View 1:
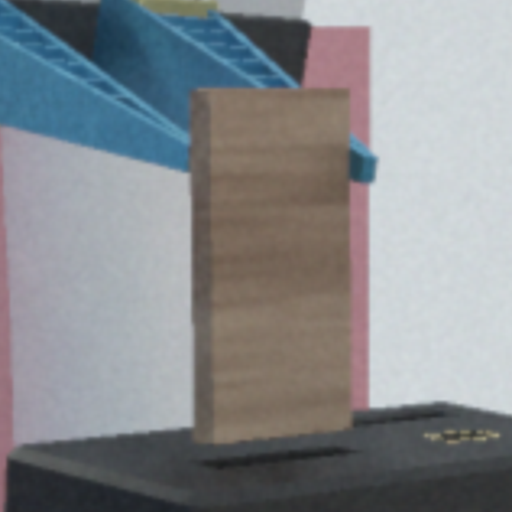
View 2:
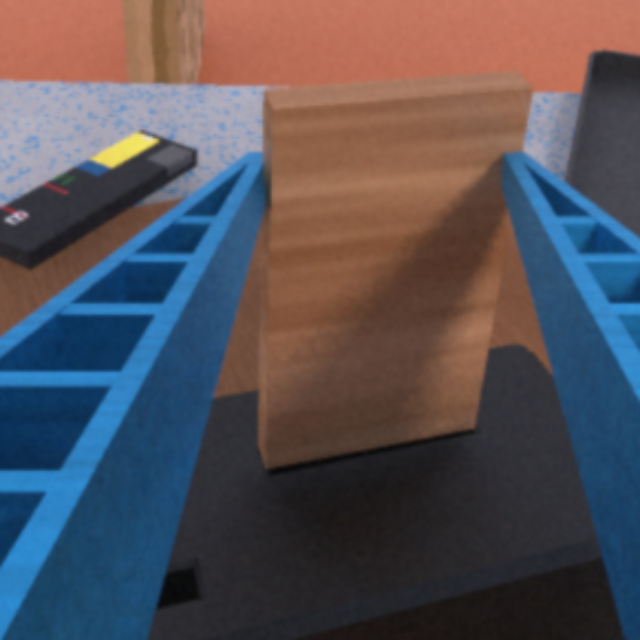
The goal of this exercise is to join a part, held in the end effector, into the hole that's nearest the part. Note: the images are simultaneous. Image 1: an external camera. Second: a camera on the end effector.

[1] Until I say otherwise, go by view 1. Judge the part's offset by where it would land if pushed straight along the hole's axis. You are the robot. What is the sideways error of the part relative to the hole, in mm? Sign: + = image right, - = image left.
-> -0.9 mm

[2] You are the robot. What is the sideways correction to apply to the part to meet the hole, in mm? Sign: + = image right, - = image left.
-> +0.9 mm

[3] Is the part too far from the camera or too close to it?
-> Too far from the camera, by 2.8 mm.

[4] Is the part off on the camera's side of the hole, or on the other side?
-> the other side

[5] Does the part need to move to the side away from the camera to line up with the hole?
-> No

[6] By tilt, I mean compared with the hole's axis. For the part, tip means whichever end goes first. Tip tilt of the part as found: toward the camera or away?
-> As found, the tip is tilted 4.1° toward the camera.

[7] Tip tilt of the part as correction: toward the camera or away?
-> As correction, the tip should be tilted 4.1° away from the camera.

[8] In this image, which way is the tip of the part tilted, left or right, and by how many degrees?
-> Right, 4.4 degrees

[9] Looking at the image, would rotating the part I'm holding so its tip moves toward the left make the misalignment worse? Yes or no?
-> No
